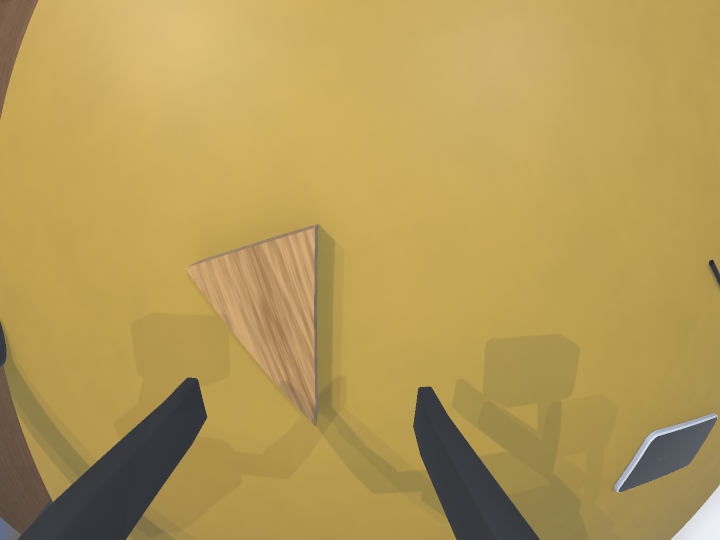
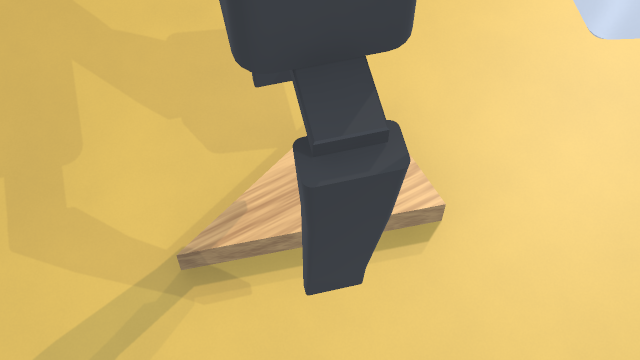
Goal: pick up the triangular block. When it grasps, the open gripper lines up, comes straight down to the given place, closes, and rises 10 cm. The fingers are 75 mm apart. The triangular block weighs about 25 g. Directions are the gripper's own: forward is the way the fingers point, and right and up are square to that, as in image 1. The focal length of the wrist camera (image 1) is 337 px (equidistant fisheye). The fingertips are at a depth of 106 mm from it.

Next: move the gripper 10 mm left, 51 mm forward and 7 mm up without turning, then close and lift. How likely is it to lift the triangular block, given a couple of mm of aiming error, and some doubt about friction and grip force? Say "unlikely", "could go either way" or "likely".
could go either way
